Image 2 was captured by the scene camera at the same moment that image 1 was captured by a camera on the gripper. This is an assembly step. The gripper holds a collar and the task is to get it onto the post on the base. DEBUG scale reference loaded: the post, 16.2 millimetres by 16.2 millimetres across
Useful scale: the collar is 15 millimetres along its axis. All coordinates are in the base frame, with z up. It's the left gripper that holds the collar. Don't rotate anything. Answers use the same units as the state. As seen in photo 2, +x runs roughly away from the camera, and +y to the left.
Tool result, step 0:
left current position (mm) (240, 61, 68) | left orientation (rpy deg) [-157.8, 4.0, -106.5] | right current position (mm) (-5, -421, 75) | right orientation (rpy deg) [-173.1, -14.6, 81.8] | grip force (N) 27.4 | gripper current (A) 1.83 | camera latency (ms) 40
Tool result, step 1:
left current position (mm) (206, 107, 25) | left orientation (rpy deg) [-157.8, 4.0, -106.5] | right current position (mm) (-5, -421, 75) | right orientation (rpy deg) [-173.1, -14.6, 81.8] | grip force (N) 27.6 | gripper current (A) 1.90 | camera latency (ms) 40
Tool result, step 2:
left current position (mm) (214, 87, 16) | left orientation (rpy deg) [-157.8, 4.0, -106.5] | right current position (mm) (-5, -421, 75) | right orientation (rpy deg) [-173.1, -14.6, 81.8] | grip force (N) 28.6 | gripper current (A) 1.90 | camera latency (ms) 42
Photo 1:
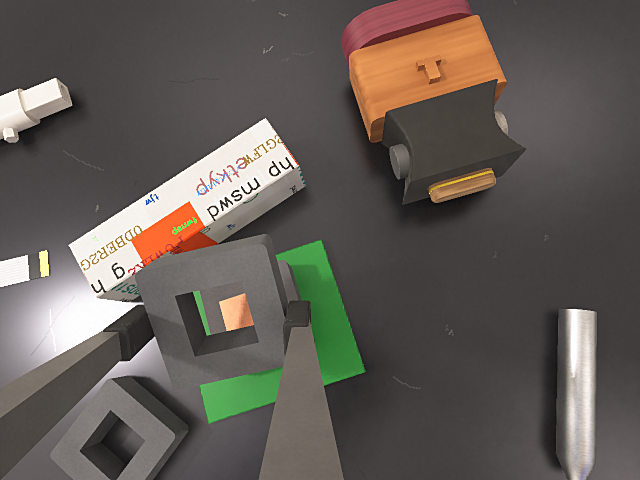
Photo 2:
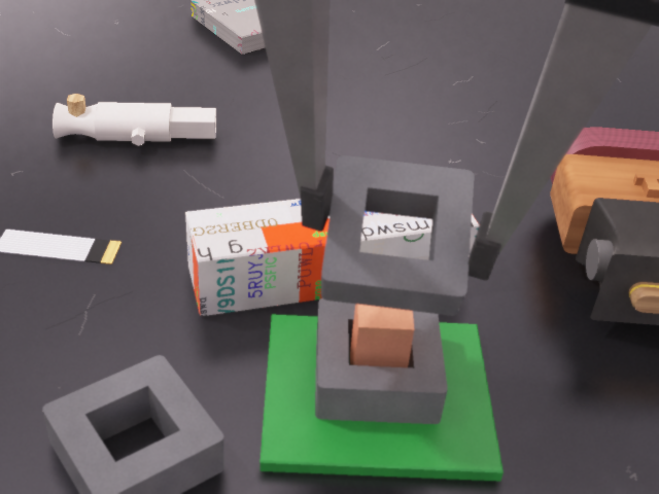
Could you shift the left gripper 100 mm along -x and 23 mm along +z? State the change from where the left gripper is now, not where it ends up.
(-100, 0, 23)
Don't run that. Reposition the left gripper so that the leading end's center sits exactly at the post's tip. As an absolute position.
(210, 88, -5)
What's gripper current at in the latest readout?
1.90 A
